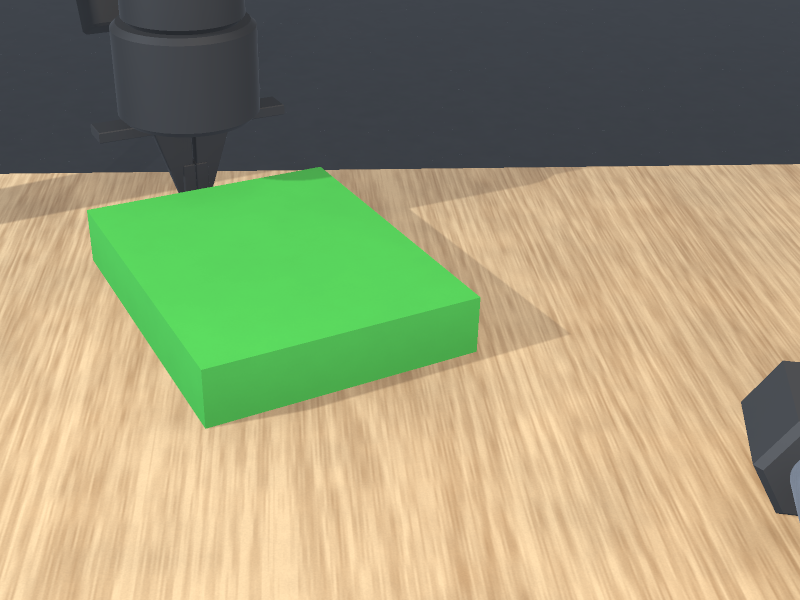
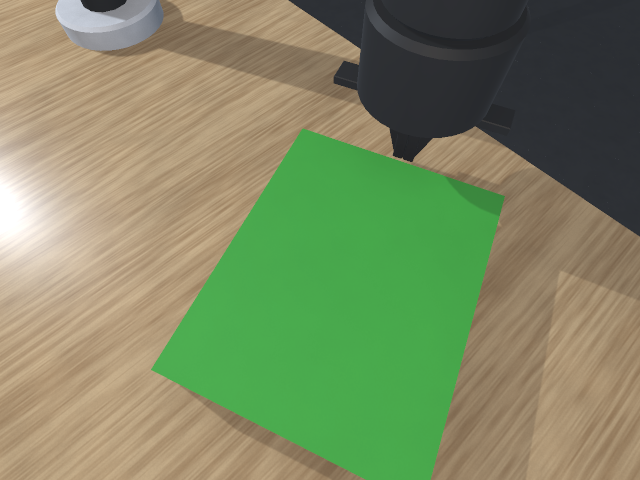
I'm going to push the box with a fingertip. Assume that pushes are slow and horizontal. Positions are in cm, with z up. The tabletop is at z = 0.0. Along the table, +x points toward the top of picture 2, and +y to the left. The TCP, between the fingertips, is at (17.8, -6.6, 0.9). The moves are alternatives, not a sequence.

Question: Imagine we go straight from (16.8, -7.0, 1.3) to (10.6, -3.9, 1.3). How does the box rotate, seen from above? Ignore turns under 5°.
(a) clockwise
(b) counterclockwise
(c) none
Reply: c

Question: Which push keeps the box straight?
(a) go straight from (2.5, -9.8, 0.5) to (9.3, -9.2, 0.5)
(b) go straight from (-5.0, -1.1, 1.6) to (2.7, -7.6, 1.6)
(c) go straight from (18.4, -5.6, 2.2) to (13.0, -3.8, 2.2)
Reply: (c)

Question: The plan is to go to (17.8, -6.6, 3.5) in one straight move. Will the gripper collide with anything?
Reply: No

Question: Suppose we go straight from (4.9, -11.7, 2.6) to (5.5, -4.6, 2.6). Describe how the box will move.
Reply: It slides, and turns clockwise by about 10° (seen from above).

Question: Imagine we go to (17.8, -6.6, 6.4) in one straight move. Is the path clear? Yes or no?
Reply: Yes

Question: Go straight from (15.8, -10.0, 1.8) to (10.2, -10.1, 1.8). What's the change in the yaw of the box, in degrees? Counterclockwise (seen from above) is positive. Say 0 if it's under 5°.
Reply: -15
